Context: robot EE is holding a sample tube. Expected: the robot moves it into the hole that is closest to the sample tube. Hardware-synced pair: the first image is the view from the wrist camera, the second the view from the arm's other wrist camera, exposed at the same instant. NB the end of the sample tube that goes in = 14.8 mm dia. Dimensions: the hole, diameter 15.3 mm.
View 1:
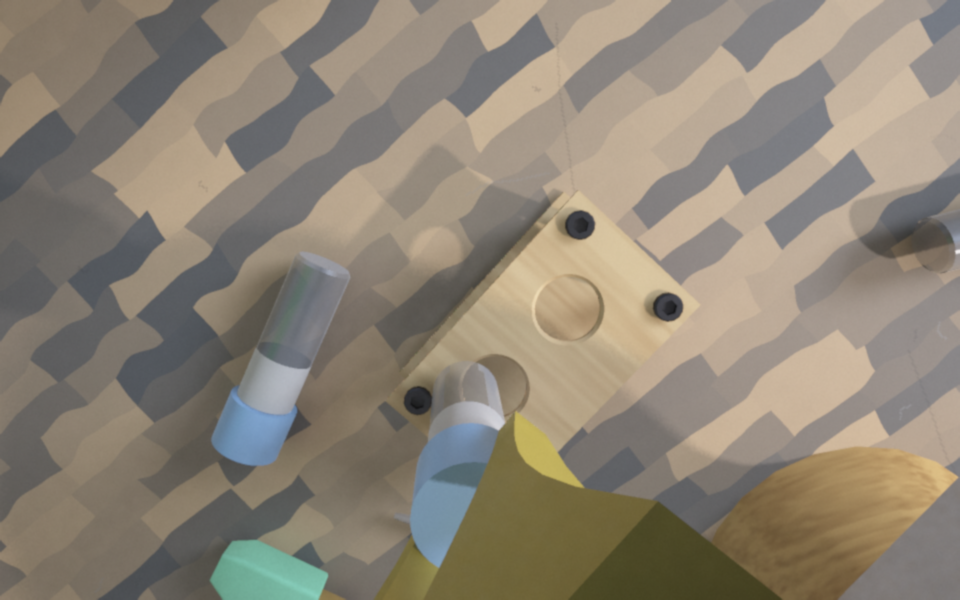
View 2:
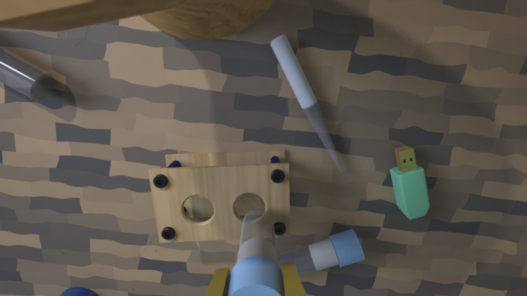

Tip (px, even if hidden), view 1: x=465, y=390
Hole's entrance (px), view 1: x=494, y=388
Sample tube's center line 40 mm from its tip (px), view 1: x=470, y=472
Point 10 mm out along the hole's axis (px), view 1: x=495, y=402
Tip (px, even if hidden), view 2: x=258, y=222
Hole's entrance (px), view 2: x=249, y=208
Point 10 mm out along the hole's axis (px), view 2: x=249, y=218
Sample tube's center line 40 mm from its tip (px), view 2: x=256, y=277
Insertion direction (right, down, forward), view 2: [-0.01, -0.26, 0.97]
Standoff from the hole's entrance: 4.4 mm
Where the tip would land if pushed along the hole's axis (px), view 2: x=258, y=217
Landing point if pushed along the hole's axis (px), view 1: x=465, y=385
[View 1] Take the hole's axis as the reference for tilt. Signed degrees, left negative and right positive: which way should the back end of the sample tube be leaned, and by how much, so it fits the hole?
-2.4°
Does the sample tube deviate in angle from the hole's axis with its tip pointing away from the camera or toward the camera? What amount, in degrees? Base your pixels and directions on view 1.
Toward, 2.1°
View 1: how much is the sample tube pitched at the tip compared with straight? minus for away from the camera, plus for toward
+2.1°
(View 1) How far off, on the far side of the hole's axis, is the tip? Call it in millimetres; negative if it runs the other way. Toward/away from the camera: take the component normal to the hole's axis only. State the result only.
-0.8
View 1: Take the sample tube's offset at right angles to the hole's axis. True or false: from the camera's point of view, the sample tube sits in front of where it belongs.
True
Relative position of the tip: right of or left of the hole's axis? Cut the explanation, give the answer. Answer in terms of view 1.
Left
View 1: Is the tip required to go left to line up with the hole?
No
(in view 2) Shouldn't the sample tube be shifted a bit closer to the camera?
Yes
